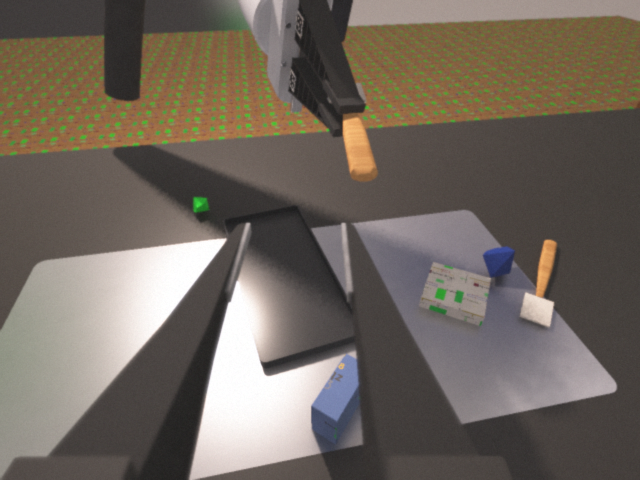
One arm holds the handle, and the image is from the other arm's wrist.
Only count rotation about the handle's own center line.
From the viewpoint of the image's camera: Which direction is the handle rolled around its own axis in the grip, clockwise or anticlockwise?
Anticlockwise

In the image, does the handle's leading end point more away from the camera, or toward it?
Toward

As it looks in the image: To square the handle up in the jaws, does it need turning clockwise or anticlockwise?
Clockwise
